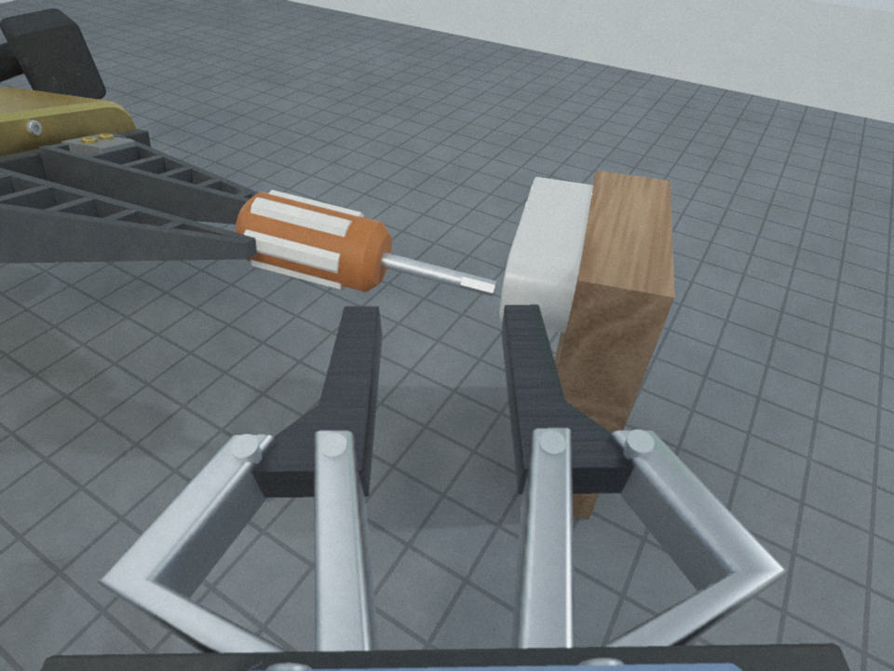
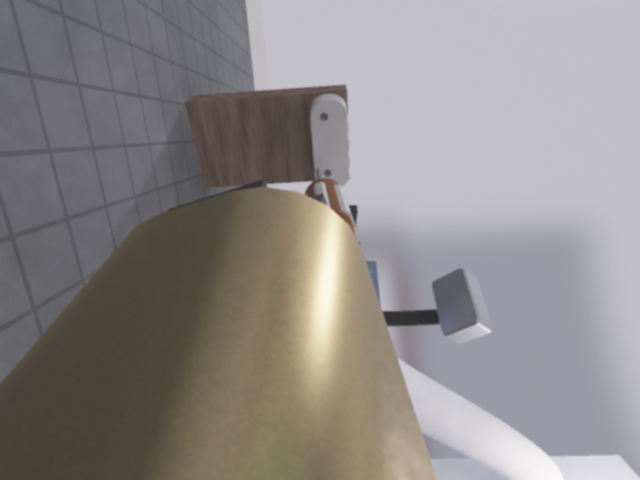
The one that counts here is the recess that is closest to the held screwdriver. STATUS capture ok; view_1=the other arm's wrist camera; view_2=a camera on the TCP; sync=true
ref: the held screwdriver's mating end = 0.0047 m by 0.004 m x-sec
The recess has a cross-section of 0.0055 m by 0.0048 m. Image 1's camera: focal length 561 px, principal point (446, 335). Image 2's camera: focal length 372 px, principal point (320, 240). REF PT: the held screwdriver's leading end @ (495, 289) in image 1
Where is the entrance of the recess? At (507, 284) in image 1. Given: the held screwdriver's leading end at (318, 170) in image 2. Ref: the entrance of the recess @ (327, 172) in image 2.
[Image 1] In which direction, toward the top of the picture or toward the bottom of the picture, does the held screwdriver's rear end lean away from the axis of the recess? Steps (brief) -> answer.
Tip at (495, 289)
50 mm back along its center line: (336, 247)
If it were straight, that would be at (338, 260)
The difference has a component of 11.8 px toward the top of the picture
At about 3.26 px/mm, that's 11.8 / 3.26 = 3.6 mm
Its rear end leans asin(3.6 / 50) = 4° that way, so its tip points toward the bottom of the picture
Answer: Up
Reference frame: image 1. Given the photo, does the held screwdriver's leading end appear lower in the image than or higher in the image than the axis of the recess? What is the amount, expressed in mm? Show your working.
Tip at (495, 289), recess at (507, 284)
Gap along the axis ≈ 4.0 mm
Pushed straight in, it lands at (508, 291)
Its miss has a component of 7.2 px toward the bottom of the picture
Scale that way ≈ 3.48 px/mm
Offset = 7.2 / 3.48 = 2.1 mm
Answer: Lower, 2.1 mm
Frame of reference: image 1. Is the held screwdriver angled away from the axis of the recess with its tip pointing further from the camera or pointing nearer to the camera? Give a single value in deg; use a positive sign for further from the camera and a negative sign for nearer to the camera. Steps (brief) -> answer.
Tip at (495, 289)
50 mm back along its center line: (336, 247)
If it were straight, that would be at (338, 260)
The difference has a component of 4.2 px nearer to the camera
At about 1.27 px/mm, that's 4.2 / 1.27 = 3.3 mm
Its rear end leans asin(3.3 / 50) = 4° that way, so its tip points further from the camera
Answer: 4
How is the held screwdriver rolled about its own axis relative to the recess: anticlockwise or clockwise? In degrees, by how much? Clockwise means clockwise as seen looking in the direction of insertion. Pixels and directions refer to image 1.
Can't tell exactly from this view: somewhere between 15° clockwise and 15° anticlockwise. A closer look or another angle would help.
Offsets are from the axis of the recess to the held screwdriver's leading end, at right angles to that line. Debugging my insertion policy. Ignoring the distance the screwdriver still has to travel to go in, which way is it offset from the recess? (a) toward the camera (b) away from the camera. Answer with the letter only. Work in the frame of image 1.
b
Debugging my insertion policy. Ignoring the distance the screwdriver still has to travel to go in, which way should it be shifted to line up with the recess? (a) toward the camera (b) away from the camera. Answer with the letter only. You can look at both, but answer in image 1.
a
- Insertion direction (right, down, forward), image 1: [0.96, 0.20, -0.18]
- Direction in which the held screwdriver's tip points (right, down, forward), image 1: [0.96, 0.26, -0.11]
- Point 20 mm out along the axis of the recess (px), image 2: (327, 185)
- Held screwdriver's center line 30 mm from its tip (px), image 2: (322, 190)
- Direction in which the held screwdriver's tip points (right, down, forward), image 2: [-0.08, -0.53, 0.84]
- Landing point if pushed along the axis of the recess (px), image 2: (318, 168)
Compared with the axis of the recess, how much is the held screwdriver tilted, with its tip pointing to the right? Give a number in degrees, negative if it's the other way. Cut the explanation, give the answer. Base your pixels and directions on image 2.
-6
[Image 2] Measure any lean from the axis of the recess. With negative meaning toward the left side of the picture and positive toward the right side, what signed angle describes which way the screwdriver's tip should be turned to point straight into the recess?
+6°
